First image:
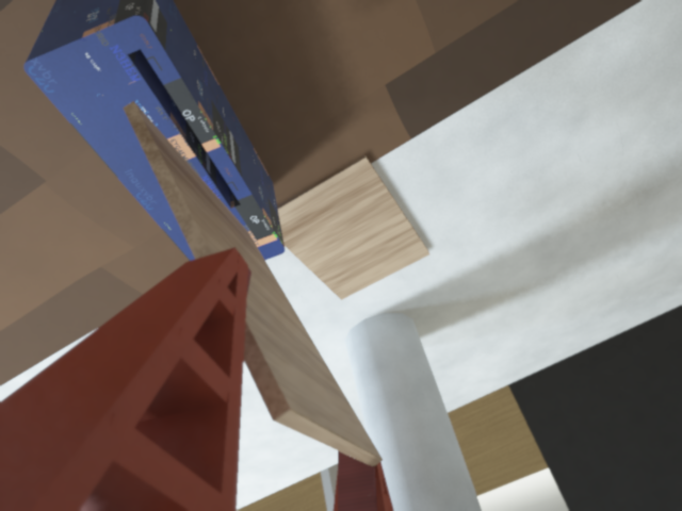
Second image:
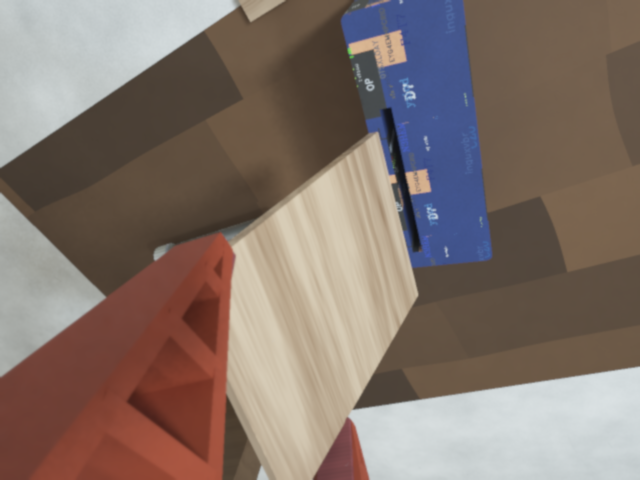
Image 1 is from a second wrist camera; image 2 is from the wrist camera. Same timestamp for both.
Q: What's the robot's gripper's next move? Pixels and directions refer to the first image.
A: Tilt the held part's back end 18° left, pivoting on its leading end. Twist it 3° clockwise, as seen from its back end. Move the held part 1 mm left and 1 mm farther from the camera. Then guide it straight in.
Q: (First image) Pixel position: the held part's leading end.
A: [196, 180]
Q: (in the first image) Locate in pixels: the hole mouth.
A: [192, 140]
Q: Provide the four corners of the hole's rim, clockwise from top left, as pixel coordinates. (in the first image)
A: [127, 54], [140, 49], [240, 204], [230, 208]
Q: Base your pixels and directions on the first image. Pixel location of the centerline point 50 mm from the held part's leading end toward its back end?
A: [260, 295]
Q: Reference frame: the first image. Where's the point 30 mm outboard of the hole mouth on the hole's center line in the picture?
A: [192, 195]
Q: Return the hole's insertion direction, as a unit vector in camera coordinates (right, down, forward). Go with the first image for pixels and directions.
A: [-0.21, -0.72, 0.66]
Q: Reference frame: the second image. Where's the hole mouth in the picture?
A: [403, 187]
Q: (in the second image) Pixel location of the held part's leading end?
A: [395, 219]
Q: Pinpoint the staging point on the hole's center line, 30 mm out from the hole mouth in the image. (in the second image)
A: [398, 229]
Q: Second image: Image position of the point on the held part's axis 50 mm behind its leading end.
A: [332, 297]
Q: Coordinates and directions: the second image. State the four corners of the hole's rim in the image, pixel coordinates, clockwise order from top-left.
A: [379, 109], [391, 107], [422, 251], [412, 252]
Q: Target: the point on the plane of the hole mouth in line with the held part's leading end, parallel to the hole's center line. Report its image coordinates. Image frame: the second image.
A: [399, 187]
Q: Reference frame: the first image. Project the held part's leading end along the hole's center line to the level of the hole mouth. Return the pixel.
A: [195, 139]
